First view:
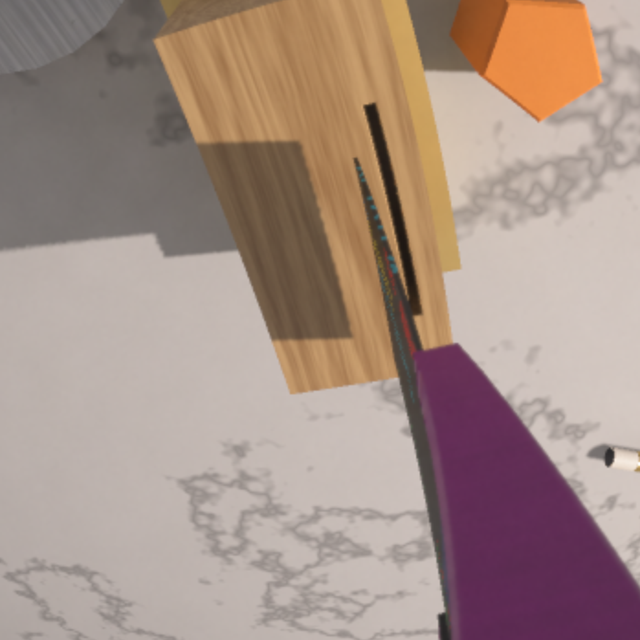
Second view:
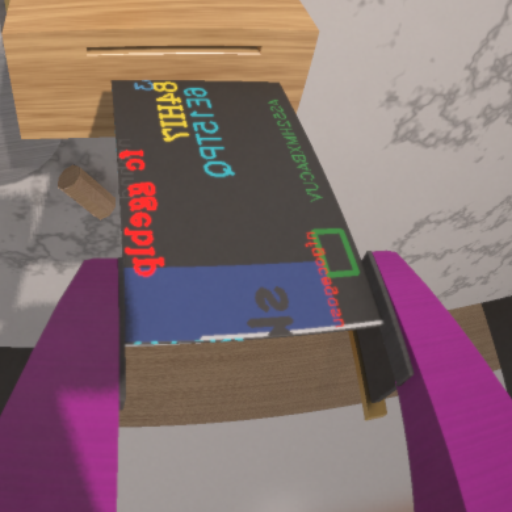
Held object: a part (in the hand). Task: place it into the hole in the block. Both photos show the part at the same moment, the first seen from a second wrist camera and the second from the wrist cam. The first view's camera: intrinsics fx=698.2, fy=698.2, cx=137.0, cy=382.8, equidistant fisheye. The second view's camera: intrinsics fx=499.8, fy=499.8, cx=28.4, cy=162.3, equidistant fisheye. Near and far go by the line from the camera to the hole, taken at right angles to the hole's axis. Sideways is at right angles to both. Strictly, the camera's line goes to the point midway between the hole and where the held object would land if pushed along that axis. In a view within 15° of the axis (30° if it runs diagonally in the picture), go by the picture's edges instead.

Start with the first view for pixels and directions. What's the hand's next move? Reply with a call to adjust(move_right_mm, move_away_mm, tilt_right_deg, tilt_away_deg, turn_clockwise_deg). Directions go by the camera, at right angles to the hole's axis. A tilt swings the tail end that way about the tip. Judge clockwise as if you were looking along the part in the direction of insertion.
adjust(5.9, -6.6, -5, -1, -2)
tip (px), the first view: (379, 266)
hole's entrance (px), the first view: (397, 218)
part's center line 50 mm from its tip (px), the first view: (423, 432)
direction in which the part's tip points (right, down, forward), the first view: [0.11, -0.67, 0.73]
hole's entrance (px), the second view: (175, 49)
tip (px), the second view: (198, 81)
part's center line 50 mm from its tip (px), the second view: (233, 200)
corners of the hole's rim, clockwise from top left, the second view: (86, 48), (261, 46), (260, 53), (86, 55)
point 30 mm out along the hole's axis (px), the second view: (190, 114)
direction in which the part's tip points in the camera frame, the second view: [0.09, -0.67, 0.74]
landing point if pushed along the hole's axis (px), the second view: (193, 65)
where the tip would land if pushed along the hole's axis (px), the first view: (376, 247)
